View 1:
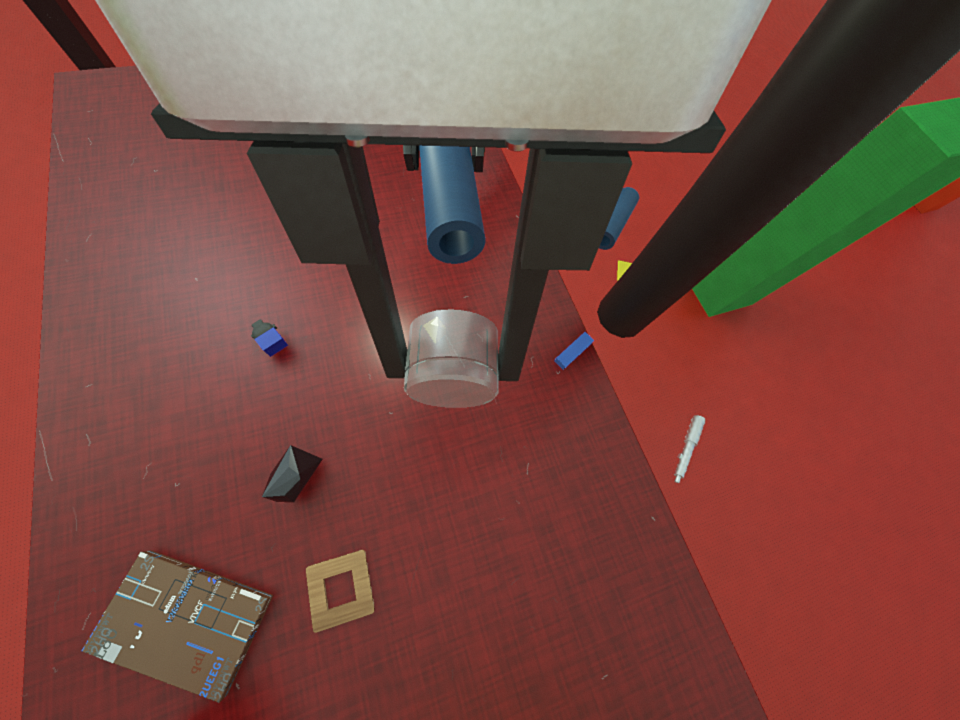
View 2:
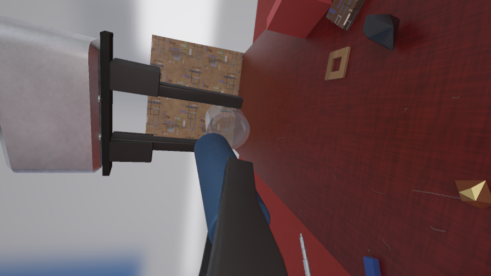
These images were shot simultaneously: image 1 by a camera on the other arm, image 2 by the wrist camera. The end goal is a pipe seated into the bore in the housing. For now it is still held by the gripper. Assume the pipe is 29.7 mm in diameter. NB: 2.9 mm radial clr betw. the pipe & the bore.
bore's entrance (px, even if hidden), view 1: (453, 333)
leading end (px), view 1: (456, 243)
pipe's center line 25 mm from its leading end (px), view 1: (452, 208)
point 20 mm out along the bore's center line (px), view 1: (455, 300)
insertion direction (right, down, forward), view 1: [-0.02, 0.92, -0.39]
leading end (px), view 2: (211, 149)
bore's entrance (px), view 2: (228, 131)
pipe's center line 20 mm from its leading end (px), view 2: (216, 160)
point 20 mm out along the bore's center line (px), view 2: (231, 141)
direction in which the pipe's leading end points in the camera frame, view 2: [-0.30, -0.36, 0.88]
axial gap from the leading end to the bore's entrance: 40.1 mm
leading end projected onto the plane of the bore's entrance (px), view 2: (208, 128)
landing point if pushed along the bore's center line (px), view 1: (453, 311)
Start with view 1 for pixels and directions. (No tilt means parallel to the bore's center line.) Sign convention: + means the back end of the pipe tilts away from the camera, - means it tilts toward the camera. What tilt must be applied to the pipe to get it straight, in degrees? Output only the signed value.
-3
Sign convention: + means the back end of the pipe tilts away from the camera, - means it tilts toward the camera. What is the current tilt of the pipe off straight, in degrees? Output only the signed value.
+3
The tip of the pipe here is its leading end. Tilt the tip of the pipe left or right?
Left
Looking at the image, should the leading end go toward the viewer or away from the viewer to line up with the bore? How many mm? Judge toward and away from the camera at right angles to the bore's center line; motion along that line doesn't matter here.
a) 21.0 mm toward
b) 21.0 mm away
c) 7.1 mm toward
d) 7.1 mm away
b
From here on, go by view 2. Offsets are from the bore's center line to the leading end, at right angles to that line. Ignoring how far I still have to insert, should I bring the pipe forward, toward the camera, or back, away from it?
I should bring it back.
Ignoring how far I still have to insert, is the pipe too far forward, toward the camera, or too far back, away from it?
It's too far forward.
